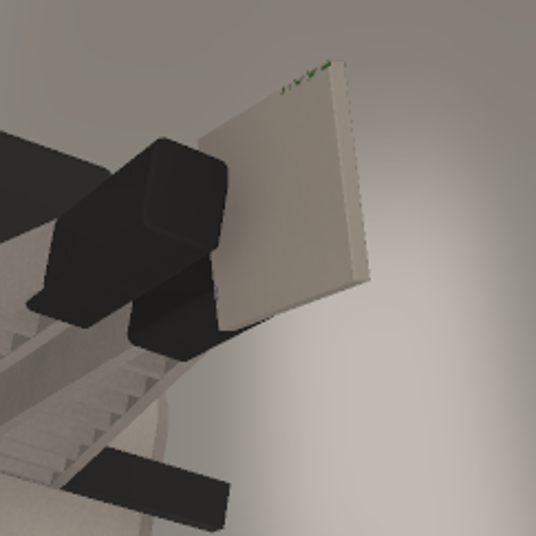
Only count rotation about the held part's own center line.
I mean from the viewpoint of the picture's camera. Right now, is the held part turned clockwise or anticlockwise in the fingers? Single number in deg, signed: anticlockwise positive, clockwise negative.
20

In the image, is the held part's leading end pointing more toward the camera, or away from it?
Toward

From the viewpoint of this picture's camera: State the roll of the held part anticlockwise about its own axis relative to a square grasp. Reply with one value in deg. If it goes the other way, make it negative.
20

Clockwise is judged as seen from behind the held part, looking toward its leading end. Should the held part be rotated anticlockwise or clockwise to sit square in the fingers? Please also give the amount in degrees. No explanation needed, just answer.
20° anticlockwise

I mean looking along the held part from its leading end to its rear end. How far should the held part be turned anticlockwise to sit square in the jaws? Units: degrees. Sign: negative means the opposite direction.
-20
